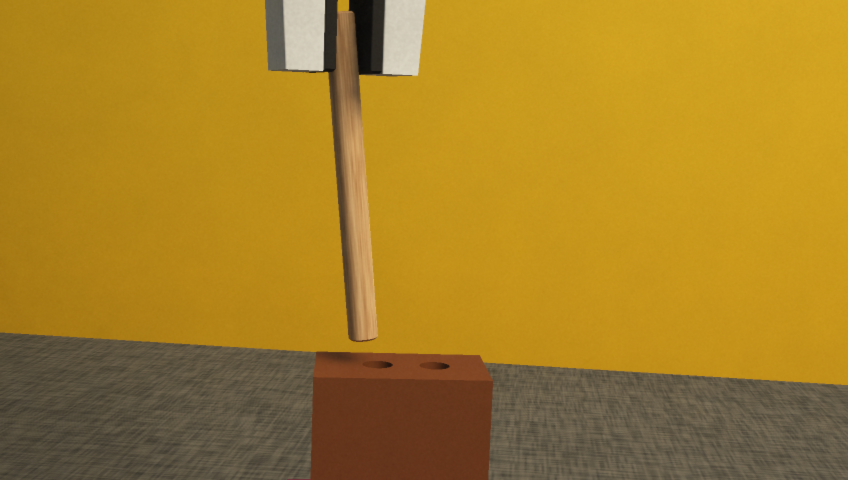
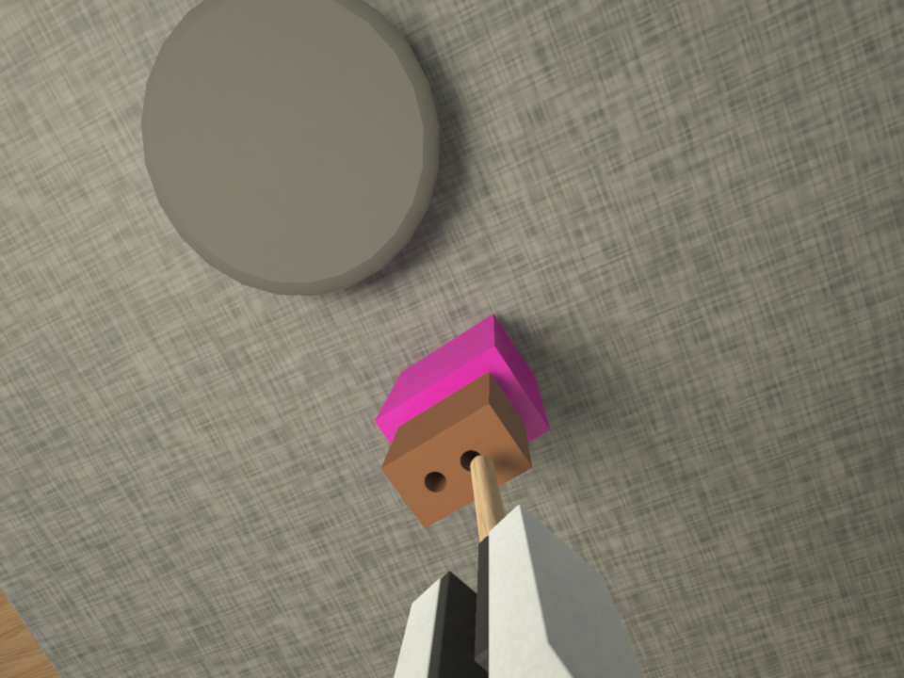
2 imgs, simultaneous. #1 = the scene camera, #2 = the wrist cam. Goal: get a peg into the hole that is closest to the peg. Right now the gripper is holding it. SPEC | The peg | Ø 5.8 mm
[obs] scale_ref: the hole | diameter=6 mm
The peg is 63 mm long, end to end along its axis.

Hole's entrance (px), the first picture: (377, 364)
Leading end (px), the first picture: (363, 338)
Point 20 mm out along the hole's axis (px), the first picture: (381, 263)
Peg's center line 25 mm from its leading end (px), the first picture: (353, 212)
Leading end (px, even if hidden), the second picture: (482, 465)
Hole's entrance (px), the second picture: (471, 460)
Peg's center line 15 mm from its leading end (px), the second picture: (486, 492)
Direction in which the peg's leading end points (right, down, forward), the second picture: [-0.02, -0.16, 0.99]
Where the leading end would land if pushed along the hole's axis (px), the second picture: (482, 457)
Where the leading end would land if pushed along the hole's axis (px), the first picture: (362, 363)
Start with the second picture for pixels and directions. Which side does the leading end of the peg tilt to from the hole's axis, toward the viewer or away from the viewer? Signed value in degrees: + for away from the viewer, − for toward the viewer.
3.9
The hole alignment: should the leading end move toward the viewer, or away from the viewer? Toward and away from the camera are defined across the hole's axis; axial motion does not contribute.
Away
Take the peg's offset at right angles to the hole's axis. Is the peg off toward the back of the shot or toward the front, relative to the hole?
Toward the front
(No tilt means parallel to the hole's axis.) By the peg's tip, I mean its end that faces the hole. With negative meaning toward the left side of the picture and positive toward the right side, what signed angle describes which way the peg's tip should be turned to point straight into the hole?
+4.6°
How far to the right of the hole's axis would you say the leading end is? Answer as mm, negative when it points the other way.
2.7
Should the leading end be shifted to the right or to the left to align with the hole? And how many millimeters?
2.7 mm left
